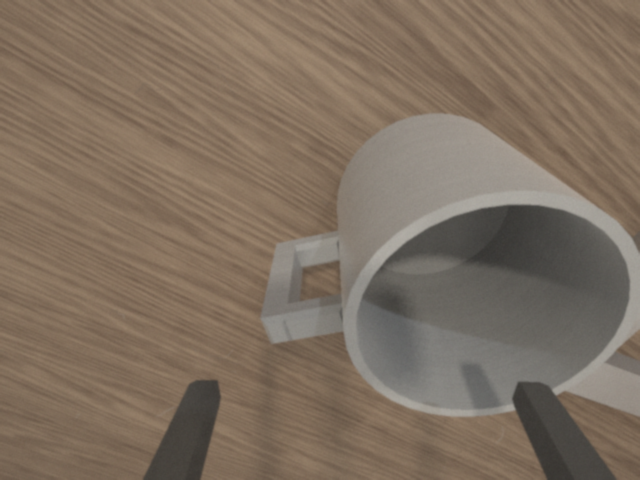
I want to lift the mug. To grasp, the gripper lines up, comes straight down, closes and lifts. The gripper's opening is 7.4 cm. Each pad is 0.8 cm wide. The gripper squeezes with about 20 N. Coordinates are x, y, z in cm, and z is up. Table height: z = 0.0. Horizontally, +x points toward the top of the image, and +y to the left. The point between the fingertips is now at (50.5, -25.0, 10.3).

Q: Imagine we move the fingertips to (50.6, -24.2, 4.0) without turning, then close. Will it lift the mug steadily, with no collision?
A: Yes.

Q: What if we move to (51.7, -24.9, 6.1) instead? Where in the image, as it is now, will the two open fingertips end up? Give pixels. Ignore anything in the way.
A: (241, 258) and (466, 259)
